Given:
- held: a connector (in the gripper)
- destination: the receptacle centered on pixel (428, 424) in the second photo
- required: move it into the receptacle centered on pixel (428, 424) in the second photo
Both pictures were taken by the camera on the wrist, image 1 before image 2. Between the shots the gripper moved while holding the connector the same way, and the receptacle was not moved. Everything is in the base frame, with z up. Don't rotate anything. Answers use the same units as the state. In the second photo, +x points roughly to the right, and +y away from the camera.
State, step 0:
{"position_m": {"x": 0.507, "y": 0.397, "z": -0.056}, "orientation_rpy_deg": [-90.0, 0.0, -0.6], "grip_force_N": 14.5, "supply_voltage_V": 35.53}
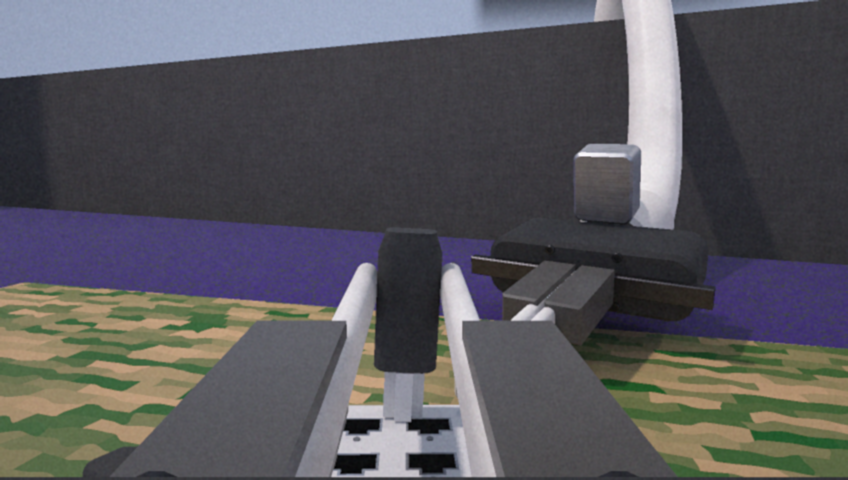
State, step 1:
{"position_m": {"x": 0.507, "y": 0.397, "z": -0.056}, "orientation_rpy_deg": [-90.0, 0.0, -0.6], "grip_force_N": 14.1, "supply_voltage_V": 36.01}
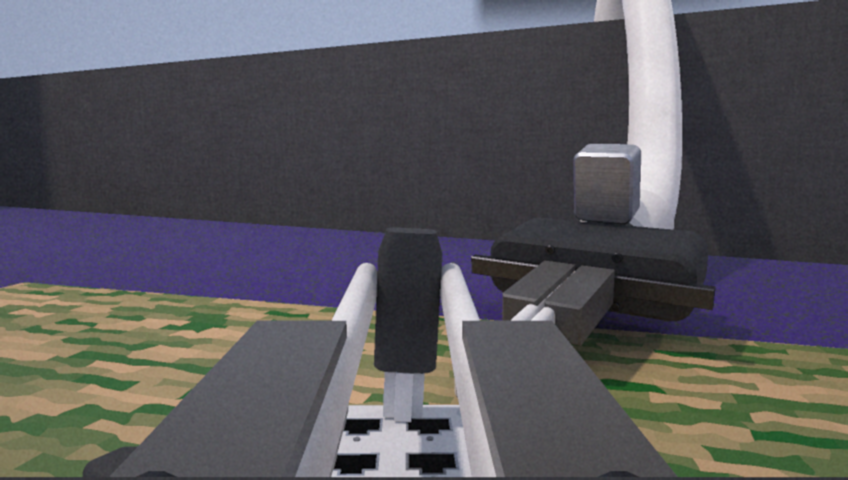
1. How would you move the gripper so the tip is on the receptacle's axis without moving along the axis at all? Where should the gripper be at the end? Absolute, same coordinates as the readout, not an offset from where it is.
{"x": 0.515, "y": 0.391, "z": -0.056}

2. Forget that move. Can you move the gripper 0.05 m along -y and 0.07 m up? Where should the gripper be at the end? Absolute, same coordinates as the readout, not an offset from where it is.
{"x": 0.507, "y": 0.347, "z": 0.014}

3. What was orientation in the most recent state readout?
[-90.0, 0.0, -0.6]
